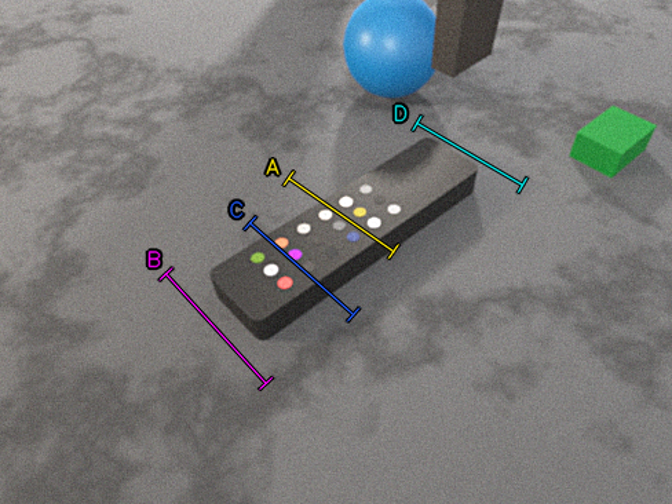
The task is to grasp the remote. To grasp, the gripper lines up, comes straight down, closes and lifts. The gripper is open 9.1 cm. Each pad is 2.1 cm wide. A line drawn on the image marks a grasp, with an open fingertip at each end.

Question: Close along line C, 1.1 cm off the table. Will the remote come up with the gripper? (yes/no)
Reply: yes
